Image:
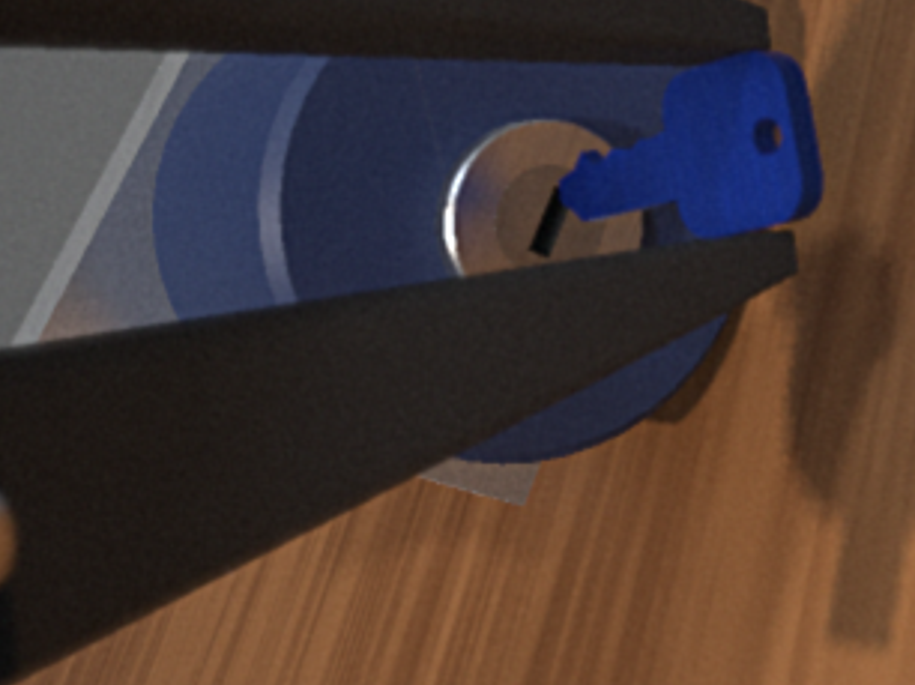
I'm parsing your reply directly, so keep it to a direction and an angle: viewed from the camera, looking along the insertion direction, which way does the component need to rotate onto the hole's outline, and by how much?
clockwise 30°
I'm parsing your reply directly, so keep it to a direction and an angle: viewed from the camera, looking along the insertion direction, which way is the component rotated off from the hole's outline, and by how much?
counterclockwise 30°
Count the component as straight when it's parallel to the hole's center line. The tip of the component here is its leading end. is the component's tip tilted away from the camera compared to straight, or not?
no
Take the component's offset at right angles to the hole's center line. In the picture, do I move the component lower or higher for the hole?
Move it lower in the picture.
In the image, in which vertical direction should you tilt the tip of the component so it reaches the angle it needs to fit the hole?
Up
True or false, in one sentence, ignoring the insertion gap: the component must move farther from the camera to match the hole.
True, it must move farther from the camera.
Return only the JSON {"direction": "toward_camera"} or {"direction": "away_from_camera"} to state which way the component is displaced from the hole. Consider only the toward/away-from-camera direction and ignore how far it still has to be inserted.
{"direction": "toward_camera"}
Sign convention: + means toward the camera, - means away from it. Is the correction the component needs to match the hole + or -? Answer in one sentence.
The correction is -.
